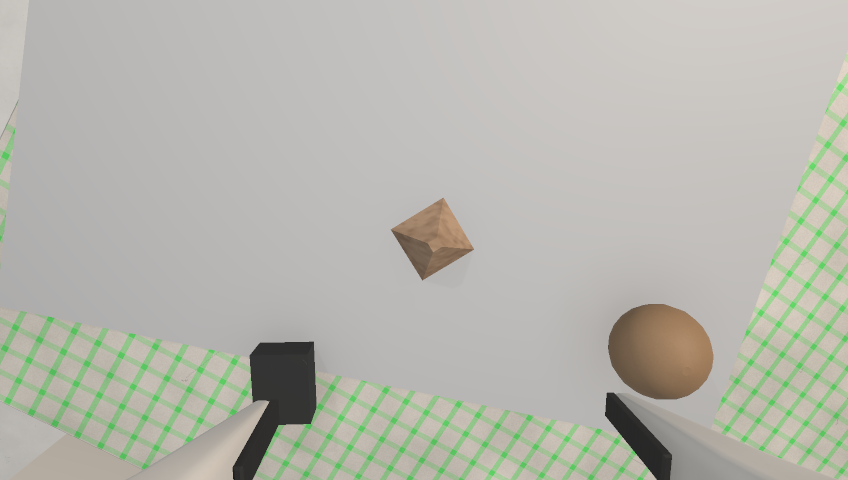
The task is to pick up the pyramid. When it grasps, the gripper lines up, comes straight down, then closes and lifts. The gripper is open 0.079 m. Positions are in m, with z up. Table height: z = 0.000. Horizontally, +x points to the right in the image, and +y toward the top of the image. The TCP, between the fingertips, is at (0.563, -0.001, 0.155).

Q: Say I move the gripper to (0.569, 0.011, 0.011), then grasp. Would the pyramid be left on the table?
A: Yes.

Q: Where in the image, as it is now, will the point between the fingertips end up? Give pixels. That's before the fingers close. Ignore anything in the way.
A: (433, 249)

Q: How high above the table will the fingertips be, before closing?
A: 0.011 m

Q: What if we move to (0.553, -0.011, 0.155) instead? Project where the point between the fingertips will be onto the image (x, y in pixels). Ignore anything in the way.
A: (403, 447)

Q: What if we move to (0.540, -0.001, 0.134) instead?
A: (359, 371)

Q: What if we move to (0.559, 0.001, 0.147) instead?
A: (428, 385)
